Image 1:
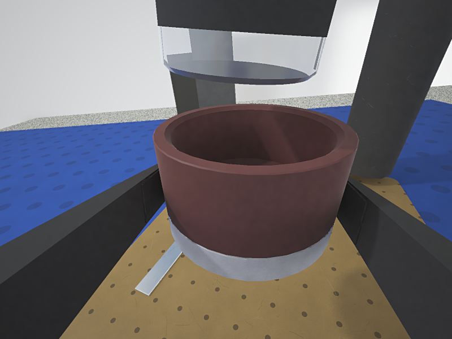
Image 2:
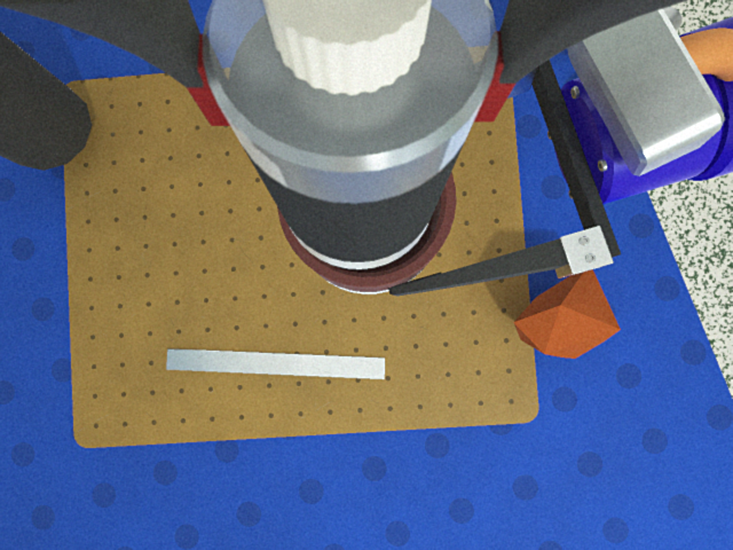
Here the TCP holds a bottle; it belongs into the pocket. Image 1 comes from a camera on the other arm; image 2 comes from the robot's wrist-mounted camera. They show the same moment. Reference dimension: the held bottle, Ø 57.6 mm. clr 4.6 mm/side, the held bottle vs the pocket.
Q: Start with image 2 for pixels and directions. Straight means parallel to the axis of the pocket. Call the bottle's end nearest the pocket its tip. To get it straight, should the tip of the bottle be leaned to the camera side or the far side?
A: Lean it 5° to the far side.
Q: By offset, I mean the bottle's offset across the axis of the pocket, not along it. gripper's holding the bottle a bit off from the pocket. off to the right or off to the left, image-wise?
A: to the left
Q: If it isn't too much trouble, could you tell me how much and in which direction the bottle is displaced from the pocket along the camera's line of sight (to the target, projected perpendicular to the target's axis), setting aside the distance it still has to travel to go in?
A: 6.3 mm toward the camera
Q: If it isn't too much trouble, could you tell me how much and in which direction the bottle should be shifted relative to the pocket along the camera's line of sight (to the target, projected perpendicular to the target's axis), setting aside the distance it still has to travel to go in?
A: 6.3 mm away from the camera
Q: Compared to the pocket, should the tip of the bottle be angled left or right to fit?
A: Right.
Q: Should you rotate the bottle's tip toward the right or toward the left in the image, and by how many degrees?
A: Toward the right, 2°
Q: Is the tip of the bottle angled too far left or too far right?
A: Too far left
